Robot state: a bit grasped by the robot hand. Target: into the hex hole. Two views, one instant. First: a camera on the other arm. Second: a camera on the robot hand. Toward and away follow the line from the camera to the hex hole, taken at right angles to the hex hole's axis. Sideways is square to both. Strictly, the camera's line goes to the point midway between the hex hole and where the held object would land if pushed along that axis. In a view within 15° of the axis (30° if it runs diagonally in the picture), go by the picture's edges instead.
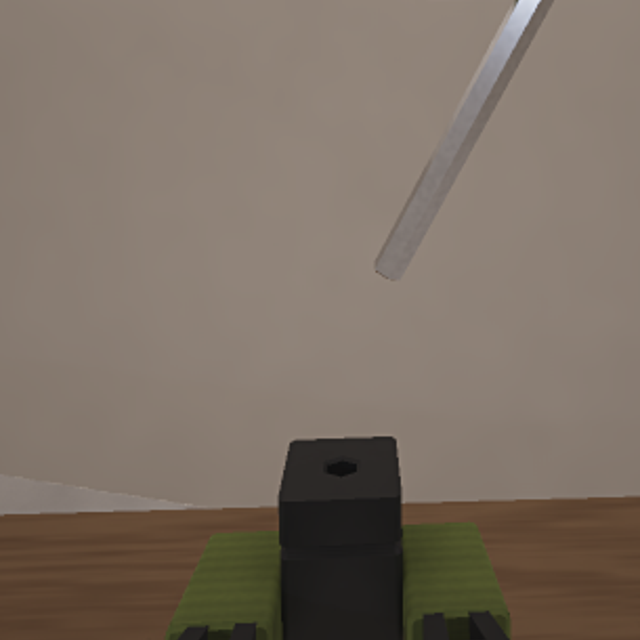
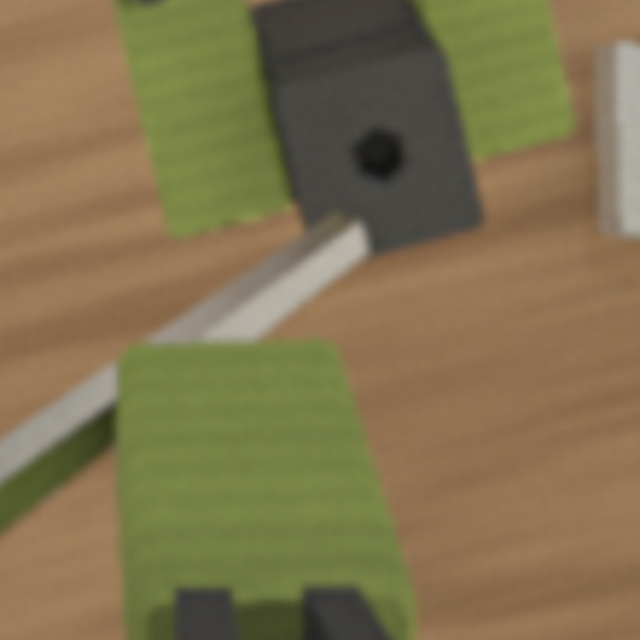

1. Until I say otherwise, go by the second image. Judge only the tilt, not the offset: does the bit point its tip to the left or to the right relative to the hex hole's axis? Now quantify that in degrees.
24° right
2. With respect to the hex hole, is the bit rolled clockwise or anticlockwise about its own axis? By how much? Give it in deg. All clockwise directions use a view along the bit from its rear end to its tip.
Unclear from this view: somewhere between 7° clockwise and 23° anticlockwise. A closer look or another angle would help.
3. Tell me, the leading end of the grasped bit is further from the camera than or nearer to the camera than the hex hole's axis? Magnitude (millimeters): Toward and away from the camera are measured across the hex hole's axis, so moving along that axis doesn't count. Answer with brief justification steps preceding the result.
The second image: tip at (343,240), hex hole at (380,157)
The first image: tip at (386,272), hex hole at (341,466)
Let g be the gap along the axis, d the offset away from the second image's camera, and s the offset to the right in the second image
s ≈ -4.5 mm
In the second image it looks 3.4 mm out along the axis: 0.37 g + 0.93 d + 0.04 s = 3.4
In the first image it looks 18.9 mm out along the axis: 0.88 g + 0.47 d - 0.06 s = 18.9
Solving: g = 24.3 mm, d = -5.8 mm
Answer: 5.8 mm nearer
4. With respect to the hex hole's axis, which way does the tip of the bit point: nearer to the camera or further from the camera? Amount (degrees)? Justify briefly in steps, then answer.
Tip at (343,240)
30 mm back along its center line: (124,400)
If it were straight, that would be at (437,498)
The difference has a component of 177.3 px nearer to the camera
At about 21.16 px/mm, that's 177.3 / 21.16 = 8.4 mm
Its rear end leans asin(8.4 / 30) = 16° that way, so its tip points further from the camera
Answer: 16° further
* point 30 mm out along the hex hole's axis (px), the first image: (336,212)
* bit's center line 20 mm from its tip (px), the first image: (475,108)
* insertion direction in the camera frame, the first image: [0.01, 1.00, 0.10]
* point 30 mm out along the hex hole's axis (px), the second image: (463,337)
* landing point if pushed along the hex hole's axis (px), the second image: (296,112)
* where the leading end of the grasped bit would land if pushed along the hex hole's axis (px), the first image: (389,486)
